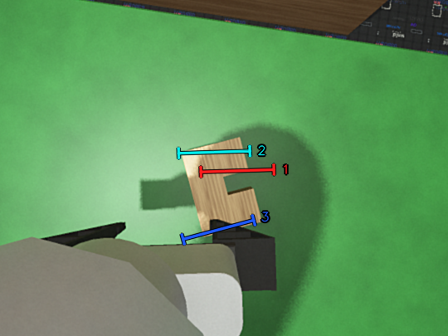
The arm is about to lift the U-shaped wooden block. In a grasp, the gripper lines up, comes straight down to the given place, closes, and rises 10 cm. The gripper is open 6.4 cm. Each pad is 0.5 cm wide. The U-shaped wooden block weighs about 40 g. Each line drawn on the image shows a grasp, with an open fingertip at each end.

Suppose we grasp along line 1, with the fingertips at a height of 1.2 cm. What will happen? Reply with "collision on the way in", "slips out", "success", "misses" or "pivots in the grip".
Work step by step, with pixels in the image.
Open fingertips: [200, 171] and [273, 169]
Way in: a finger hits the U-shaped wooden block at [198, 170].
Answer: collision on the way in
